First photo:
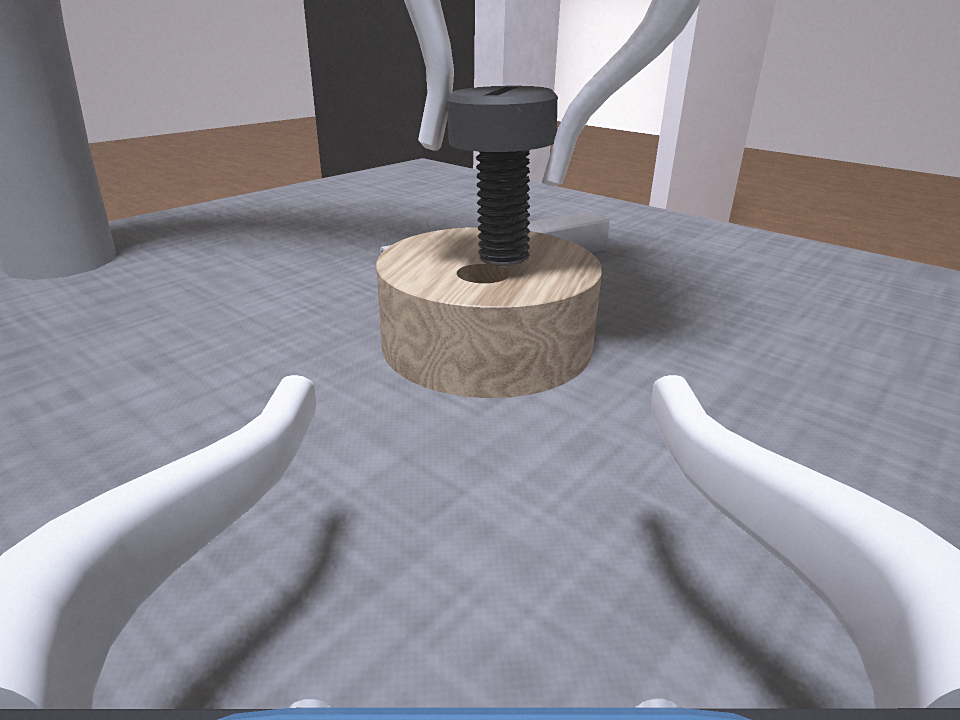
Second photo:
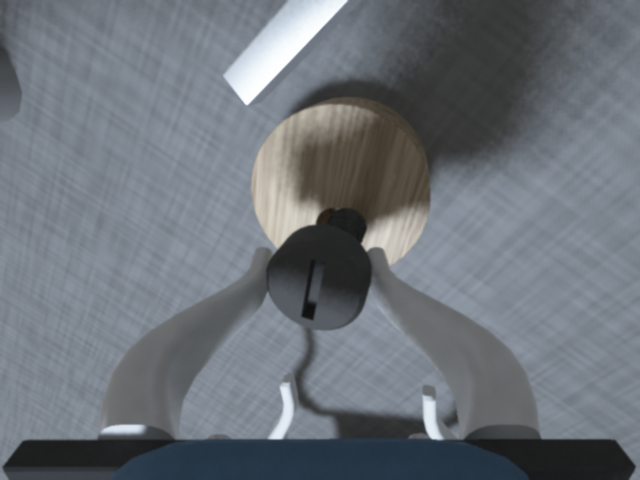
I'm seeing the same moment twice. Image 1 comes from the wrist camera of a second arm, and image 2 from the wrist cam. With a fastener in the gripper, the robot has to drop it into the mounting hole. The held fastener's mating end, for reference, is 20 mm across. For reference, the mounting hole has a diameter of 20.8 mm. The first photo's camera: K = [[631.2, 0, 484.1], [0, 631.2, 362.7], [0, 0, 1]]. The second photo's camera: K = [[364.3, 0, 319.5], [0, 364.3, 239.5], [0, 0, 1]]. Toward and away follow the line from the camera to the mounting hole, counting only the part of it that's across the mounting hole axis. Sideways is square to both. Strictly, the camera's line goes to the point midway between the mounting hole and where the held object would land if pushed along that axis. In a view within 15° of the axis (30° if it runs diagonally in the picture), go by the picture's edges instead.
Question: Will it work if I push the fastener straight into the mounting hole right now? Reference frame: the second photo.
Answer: No. Swing the fastener's rear end 2.5 degrees right, pivoting on its tip. Move the fastener 5.7 mm left and 6.2 mm to the far side. Then guide it straight in.
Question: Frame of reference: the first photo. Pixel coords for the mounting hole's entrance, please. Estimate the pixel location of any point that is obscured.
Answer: [483, 273]
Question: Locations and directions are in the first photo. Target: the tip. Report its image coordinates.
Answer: [504, 257]
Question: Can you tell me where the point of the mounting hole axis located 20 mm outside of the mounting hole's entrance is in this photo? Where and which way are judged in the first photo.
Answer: [484, 222]
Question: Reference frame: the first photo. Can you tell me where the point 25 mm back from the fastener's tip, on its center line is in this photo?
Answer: [503, 192]
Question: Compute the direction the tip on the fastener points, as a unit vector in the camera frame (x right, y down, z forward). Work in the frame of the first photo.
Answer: [0.03, 0.87, 0.49]
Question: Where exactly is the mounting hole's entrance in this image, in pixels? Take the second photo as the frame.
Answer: [334, 226]
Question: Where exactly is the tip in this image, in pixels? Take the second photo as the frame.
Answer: [347, 225]
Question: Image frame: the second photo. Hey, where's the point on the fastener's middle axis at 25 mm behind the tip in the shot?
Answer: [335, 247]
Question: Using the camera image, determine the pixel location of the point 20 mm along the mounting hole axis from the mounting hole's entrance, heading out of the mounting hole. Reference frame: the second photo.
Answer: [326, 243]
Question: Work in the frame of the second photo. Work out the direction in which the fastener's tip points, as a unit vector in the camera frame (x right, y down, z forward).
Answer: [0.28, -0.43, 0.86]
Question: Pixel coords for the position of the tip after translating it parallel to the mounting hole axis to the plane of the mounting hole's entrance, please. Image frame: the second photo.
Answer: [349, 221]
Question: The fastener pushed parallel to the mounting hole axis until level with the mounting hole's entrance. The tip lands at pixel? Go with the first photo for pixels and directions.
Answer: [503, 271]
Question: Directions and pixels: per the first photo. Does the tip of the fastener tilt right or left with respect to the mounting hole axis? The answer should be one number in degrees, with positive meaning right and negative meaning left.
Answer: 2.8
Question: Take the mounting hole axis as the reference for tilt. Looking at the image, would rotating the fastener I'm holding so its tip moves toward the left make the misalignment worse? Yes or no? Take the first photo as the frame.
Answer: No
